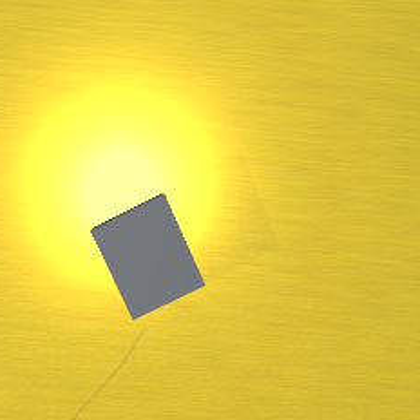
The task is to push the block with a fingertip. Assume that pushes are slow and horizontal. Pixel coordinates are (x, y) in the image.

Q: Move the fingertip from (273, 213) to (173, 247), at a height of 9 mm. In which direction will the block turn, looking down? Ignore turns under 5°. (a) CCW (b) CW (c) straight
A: c

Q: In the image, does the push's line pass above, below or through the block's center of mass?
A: Through it

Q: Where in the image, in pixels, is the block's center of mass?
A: (147, 256)

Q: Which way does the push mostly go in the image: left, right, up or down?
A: left
